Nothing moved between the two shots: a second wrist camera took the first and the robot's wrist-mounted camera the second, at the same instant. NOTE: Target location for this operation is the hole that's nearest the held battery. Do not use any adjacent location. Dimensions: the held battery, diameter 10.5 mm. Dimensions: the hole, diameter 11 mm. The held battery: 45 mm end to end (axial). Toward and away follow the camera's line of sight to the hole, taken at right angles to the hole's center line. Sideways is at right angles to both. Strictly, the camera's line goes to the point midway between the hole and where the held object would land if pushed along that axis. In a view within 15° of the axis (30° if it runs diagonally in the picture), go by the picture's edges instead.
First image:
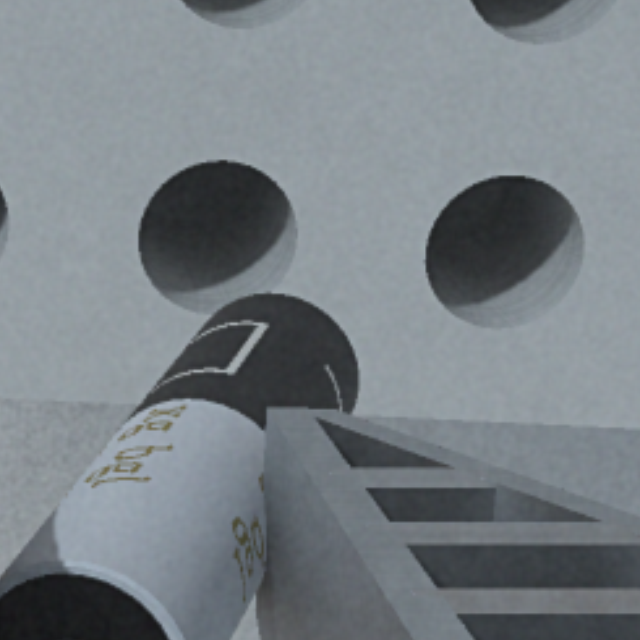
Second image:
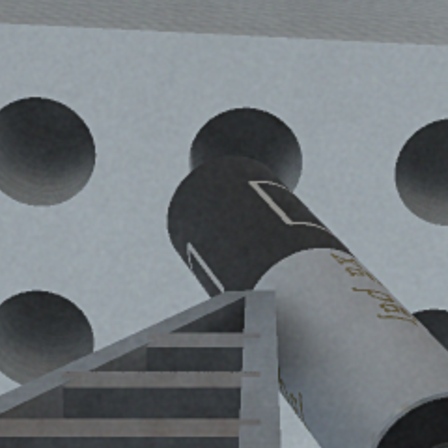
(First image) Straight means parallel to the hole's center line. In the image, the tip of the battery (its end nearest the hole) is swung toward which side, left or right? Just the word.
right

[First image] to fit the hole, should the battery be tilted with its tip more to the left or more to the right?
left

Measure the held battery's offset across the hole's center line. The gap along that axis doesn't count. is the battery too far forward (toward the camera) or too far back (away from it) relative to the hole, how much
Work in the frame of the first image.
too far back, 3 mm

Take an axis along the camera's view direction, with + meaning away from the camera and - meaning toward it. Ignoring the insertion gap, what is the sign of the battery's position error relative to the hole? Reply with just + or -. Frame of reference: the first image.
+

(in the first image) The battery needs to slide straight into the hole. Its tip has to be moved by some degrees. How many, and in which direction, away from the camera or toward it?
8 degrees, toward the camera.
